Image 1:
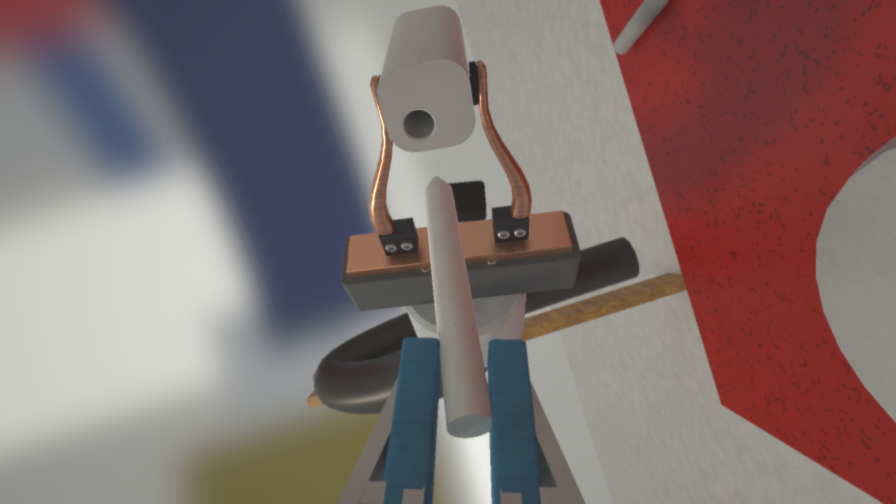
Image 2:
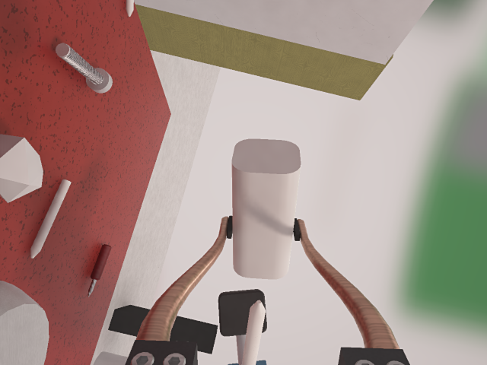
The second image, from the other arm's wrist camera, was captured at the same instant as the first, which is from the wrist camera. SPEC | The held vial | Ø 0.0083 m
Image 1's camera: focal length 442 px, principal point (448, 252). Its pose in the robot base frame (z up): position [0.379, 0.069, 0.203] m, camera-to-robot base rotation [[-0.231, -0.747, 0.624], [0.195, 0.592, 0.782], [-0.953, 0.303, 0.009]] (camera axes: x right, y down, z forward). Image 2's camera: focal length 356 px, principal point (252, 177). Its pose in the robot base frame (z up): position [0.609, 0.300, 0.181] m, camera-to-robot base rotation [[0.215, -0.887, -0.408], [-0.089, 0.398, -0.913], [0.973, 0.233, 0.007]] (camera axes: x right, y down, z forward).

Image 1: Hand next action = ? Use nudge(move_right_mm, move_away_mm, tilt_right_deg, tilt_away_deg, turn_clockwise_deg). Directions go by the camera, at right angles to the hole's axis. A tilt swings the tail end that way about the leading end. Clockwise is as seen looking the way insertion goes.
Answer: nudge(-5.7, -8.9, -4, 0, 0)
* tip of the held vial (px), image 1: (436, 178)
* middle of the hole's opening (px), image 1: (419, 125)
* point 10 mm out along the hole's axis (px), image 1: (418, 140)
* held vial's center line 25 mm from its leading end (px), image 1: (443, 230)
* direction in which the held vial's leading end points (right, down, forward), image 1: [-0.09, -0.66, 0.74]
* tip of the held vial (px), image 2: (259, 301)
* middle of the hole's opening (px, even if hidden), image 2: (268, 264)
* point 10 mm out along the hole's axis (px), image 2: (267, 277)
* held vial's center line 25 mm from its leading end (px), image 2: (254, 330)
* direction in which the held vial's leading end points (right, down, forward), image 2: [0.09, -0.83, -0.55]
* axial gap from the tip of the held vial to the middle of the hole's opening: 16.8 mm
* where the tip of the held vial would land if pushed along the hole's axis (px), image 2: (260, 279)
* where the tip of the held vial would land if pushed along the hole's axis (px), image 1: (436, 151)

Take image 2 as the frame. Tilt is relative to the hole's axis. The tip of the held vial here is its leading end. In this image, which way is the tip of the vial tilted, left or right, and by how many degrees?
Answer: Right, 4 degrees
